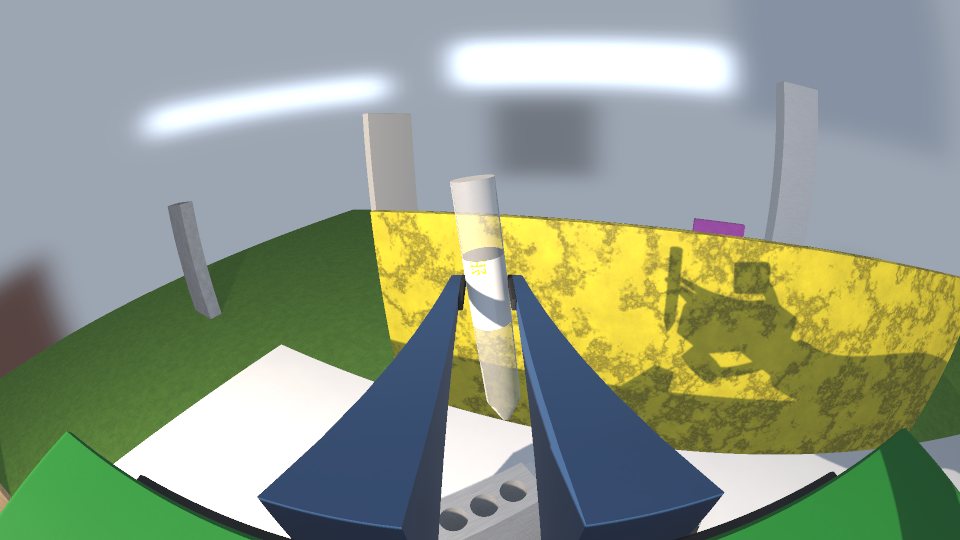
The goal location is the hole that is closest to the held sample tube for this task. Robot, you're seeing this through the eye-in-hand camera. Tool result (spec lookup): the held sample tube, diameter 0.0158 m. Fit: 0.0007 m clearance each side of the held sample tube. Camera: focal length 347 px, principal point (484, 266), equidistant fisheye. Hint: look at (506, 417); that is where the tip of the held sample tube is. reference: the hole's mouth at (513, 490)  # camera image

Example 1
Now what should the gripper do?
Tilt the held sample tube's rear end 5 degrees right, pivoting on its lower end. Move the held sample tube 4.8 mm right. Then push it straight in.

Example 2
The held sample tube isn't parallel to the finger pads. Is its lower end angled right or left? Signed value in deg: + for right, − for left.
8

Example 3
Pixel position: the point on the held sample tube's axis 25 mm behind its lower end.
(500, 379)

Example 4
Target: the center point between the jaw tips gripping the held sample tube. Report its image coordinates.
(486, 278)

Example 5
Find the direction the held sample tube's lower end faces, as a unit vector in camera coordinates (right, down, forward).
[0.13, 0.92, 0.36]

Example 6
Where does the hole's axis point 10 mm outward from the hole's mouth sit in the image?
(513, 482)

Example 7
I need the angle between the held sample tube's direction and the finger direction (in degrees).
90

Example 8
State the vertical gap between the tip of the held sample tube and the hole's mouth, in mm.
70.0

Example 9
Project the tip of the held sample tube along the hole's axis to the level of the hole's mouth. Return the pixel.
(505, 490)
